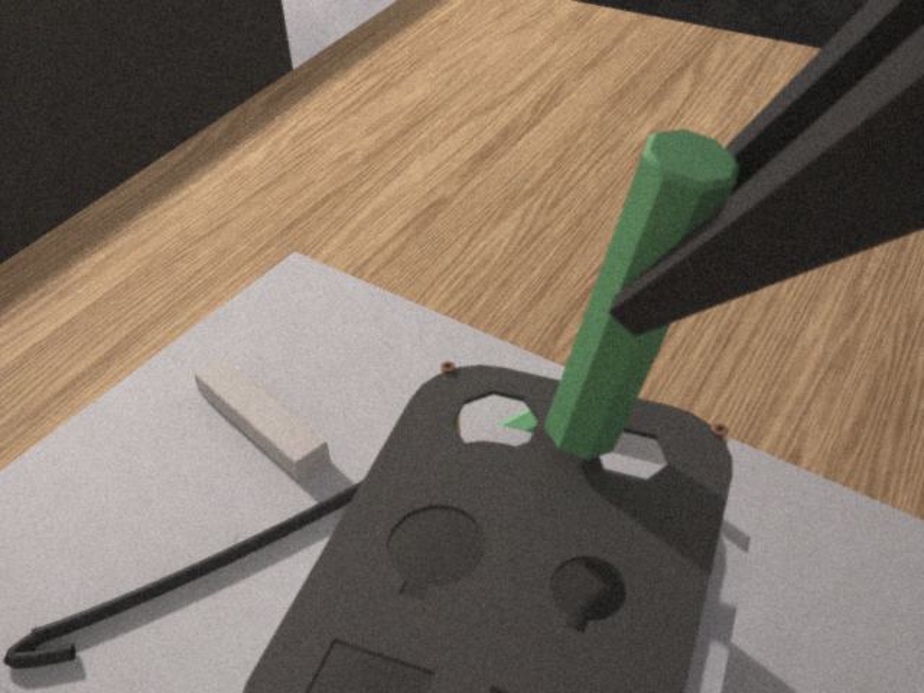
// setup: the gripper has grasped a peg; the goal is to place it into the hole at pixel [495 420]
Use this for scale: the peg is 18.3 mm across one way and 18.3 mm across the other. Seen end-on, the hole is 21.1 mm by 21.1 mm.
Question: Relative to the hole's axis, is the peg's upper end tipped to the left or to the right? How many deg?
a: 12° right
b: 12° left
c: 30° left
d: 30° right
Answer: a
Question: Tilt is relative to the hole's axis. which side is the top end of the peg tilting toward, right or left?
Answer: right
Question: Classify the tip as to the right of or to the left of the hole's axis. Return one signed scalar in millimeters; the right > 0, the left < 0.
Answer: 22.1
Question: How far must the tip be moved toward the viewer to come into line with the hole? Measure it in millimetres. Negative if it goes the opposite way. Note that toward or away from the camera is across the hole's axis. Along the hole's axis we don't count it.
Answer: -6.2
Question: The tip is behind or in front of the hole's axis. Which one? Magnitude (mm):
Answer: 6.2 mm in front
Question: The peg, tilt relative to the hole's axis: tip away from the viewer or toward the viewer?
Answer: away
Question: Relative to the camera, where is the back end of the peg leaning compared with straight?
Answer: Toward the camera
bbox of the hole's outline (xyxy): [454, 391, 537, 451]
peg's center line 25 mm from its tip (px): [607, 366]
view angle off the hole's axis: 44°
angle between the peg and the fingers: 28°
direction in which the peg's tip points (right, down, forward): [-0.17, 0.67, 0.72]
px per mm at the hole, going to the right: 3.8
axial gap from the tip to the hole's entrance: 3.3 mm
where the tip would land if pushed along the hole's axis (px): [580, 440]
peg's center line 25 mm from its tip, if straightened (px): [585, 359]
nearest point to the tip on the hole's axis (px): [495, 411]
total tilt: 12°
